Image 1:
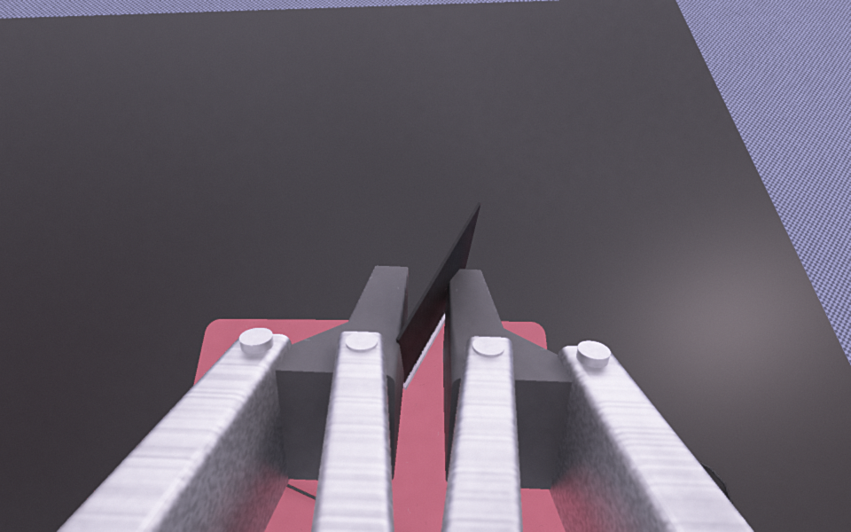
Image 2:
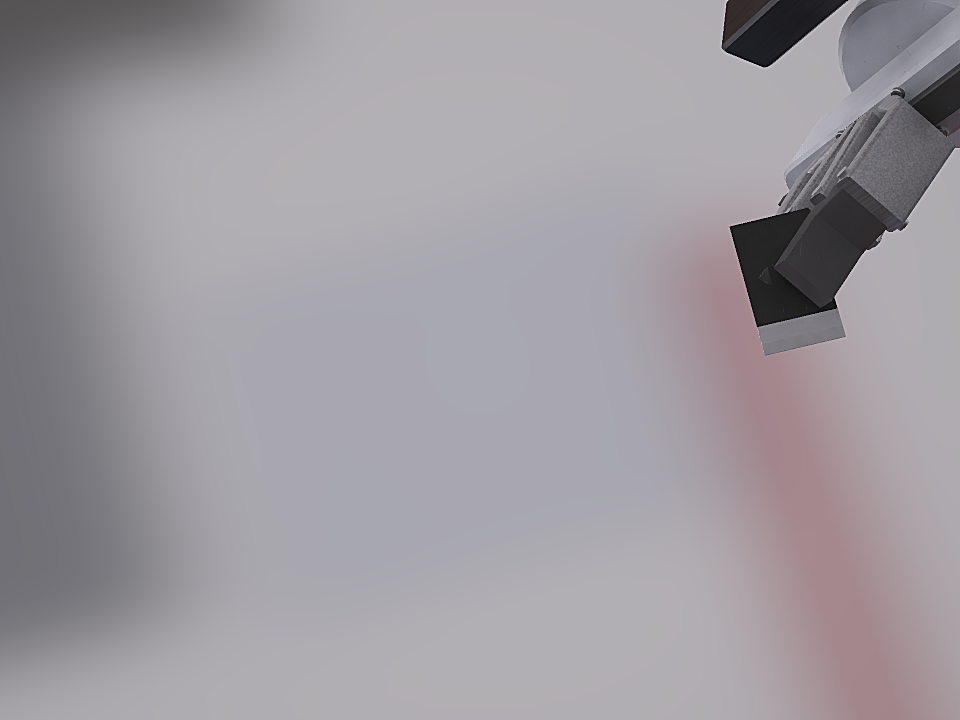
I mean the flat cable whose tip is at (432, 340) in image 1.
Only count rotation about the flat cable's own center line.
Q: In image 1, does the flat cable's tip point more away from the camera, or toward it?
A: Away
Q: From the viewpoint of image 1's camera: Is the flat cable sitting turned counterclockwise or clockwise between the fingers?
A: Clockwise
